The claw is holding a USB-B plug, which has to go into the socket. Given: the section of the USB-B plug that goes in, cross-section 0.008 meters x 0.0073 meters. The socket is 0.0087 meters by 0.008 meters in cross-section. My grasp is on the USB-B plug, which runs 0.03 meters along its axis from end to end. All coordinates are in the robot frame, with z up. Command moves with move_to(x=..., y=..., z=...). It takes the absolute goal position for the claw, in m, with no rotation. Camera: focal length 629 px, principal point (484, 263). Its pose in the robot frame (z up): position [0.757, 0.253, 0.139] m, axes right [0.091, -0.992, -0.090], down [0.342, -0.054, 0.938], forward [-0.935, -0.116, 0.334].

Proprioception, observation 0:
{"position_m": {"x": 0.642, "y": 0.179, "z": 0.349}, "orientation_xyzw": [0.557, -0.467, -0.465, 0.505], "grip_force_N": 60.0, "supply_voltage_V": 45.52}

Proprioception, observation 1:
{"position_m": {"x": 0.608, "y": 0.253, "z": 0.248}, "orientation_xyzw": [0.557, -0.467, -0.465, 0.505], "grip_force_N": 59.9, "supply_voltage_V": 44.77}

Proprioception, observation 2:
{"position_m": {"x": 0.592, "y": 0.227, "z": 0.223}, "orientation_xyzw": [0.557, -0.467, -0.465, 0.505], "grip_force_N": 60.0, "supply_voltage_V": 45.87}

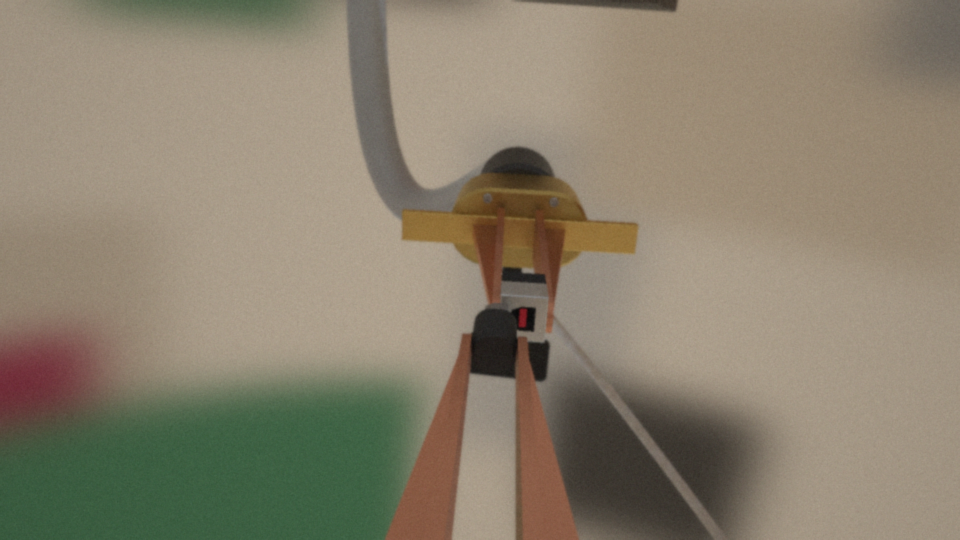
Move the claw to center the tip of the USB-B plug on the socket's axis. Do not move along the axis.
move_to(x=0.593, y=0.218, z=0.224)
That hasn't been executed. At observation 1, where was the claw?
{"x": 0.608, "y": 0.253, "z": 0.248}
